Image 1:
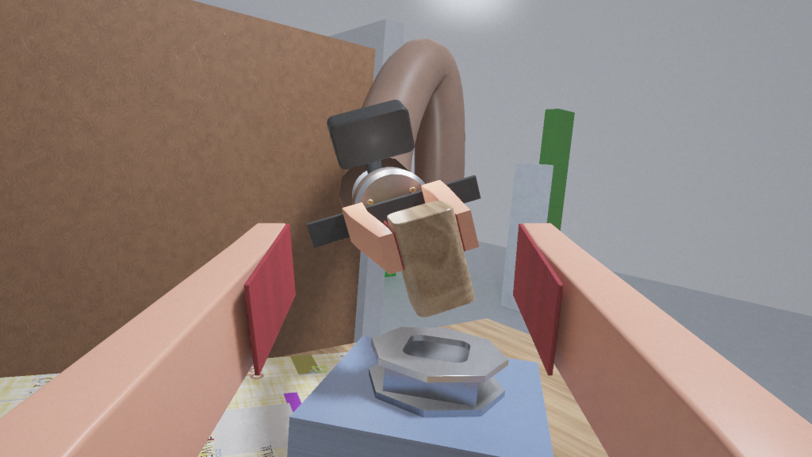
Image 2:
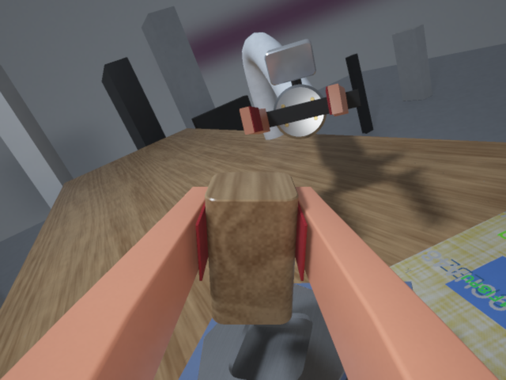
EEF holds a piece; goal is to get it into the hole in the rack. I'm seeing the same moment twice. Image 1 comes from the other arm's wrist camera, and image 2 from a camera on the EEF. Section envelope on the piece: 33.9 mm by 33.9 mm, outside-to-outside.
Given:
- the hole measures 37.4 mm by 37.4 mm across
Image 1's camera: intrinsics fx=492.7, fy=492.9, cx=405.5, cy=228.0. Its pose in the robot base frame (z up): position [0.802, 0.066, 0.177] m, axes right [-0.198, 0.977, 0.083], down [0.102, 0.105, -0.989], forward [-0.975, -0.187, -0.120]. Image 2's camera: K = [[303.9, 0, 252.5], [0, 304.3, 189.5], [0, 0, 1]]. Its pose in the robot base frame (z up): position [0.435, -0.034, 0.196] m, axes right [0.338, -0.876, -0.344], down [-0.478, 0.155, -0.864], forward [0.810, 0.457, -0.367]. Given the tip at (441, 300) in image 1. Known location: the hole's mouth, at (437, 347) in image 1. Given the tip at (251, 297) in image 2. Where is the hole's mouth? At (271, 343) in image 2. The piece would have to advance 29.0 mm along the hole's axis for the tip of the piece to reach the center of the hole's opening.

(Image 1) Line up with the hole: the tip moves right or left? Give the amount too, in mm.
right, 0.2 mm
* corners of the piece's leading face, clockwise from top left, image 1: (409, 299), (459, 283), (477, 301), (420, 319)
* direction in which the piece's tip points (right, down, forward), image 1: [0.25, 0.94, 0.23]
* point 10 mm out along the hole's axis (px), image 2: (264, 329)
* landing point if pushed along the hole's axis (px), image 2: (272, 341)
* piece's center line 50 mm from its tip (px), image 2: (251, 194)
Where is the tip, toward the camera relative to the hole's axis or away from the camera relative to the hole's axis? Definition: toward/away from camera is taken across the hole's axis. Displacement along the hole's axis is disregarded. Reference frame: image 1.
toward
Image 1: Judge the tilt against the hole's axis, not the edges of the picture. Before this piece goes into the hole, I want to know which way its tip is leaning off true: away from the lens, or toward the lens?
Away from the lens
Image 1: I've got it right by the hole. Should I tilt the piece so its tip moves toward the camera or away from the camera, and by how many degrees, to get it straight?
Tip toward the camera, 8.7°
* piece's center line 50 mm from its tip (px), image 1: (420, 218)
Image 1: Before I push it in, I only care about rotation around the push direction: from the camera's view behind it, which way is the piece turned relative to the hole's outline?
Counterclockwise
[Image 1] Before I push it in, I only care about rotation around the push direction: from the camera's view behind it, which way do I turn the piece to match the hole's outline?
Clockwise
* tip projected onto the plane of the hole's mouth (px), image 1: (436, 348)
